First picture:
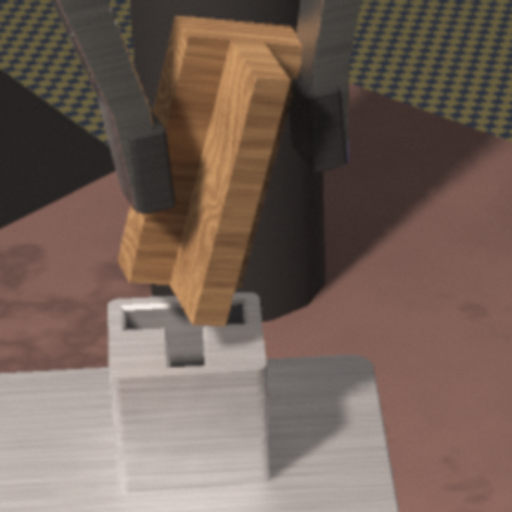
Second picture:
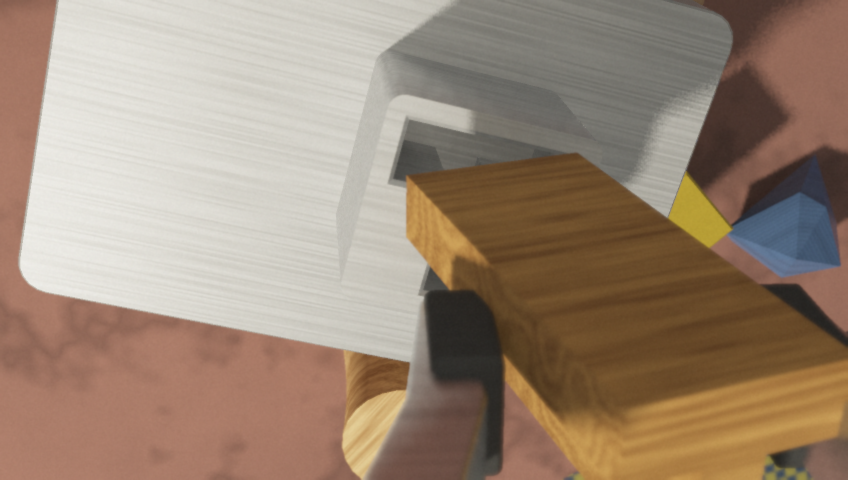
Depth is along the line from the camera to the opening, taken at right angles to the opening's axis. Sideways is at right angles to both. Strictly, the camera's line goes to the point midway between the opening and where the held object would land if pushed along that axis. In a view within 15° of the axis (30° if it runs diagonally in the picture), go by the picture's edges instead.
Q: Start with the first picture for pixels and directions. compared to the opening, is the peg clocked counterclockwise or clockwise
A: counterclockwise
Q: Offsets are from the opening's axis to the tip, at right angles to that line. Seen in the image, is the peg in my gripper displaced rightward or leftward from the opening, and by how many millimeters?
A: Rightward, 1.4 mm
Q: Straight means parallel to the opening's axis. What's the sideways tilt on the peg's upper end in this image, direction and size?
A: Right, 15°
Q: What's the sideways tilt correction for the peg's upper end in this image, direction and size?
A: Left, 15°
